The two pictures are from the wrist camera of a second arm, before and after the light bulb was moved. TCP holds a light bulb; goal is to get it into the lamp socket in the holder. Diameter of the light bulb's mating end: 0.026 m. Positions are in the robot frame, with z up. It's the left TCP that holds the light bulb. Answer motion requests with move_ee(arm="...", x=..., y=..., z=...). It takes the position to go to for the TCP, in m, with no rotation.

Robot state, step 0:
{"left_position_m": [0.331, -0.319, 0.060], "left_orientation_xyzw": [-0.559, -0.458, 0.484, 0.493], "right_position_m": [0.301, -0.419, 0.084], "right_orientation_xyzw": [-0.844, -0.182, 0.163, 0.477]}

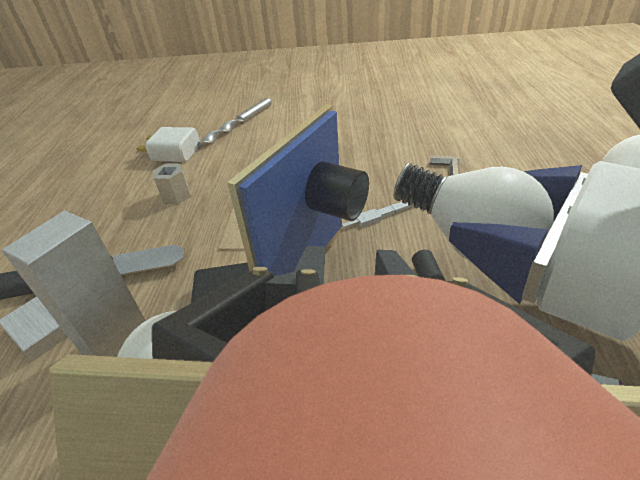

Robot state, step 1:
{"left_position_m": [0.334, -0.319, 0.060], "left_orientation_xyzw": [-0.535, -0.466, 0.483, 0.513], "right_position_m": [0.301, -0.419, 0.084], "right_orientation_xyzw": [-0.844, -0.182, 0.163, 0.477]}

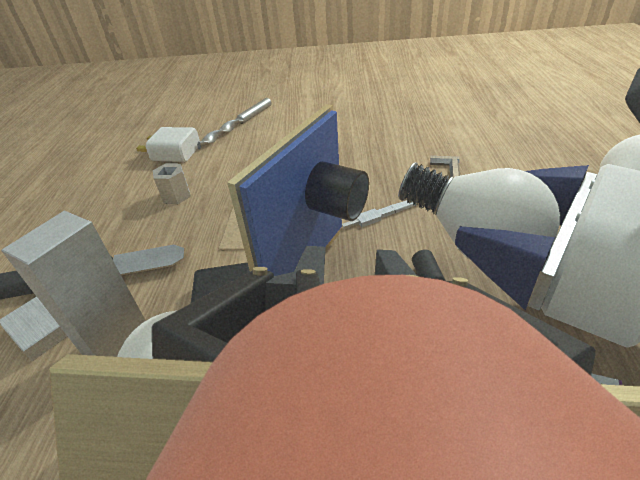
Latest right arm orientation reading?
[-0.844, -0.182, 0.163, 0.477]
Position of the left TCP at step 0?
[0.331, -0.319, 0.060]
